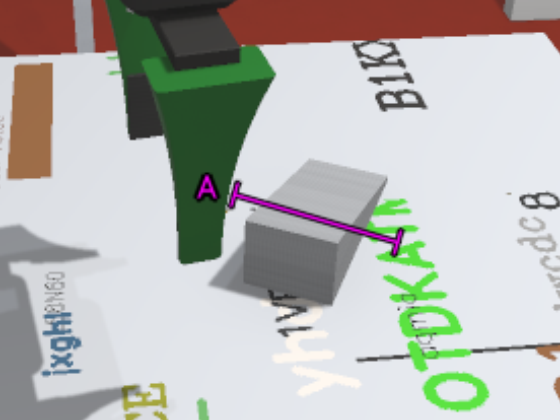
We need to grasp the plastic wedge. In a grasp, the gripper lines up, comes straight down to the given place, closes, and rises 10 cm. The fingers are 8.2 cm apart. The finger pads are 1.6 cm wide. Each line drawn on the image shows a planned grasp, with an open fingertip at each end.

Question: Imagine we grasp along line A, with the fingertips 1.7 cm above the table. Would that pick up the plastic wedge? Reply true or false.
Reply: true
